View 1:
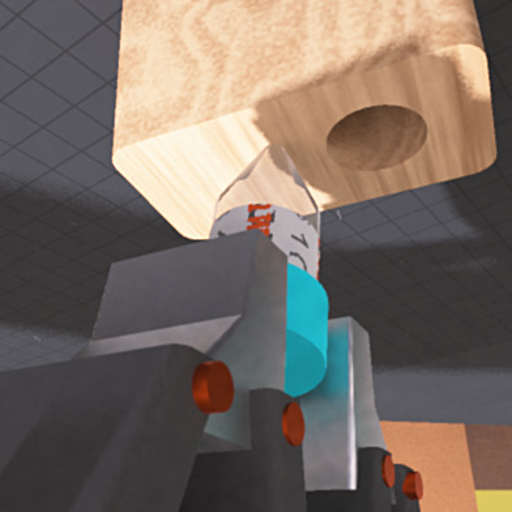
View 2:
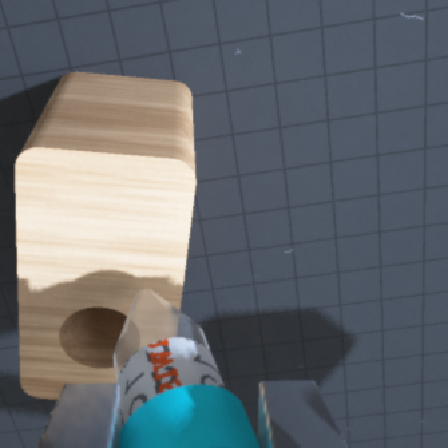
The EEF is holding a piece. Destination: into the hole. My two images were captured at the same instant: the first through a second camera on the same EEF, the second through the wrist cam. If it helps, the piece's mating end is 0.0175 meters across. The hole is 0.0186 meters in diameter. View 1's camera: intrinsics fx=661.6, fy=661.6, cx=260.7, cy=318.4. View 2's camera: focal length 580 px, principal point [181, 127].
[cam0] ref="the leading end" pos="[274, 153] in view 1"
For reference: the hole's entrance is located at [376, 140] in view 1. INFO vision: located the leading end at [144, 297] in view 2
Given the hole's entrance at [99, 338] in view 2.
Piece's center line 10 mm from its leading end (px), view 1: [269, 192]
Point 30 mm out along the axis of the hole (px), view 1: [395, 285]
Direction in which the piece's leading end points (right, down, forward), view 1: [0.09, -0.81, 0.58]
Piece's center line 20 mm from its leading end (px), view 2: [165, 370]
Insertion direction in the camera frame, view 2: [0.00, -0.42, 0.91]
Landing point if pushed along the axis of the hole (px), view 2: [145, 283]
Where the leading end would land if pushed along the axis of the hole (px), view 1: [273, 134]

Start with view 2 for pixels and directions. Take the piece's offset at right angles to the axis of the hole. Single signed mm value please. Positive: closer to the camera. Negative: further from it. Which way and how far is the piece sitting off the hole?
17

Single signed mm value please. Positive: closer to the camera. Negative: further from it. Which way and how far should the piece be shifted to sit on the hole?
-17

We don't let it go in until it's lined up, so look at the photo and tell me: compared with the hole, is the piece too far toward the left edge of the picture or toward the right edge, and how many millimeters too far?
Toward the right edge, 9 mm

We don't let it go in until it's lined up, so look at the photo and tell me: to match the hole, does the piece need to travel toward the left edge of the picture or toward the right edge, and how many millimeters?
Toward the left edge, 9 mm

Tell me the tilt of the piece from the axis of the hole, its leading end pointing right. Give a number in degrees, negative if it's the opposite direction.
-13

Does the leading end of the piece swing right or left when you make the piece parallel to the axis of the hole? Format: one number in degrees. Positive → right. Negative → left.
+13

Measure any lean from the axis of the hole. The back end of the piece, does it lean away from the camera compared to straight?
No

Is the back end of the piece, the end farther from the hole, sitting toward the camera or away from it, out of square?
Toward the camera
